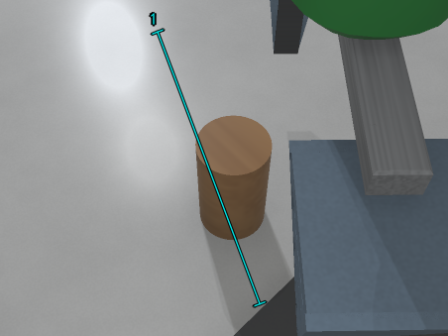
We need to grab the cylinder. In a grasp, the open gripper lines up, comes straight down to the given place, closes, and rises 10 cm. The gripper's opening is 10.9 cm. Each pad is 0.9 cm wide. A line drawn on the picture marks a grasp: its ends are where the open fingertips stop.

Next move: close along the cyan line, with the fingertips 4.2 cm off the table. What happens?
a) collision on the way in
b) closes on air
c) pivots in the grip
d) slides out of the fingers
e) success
b
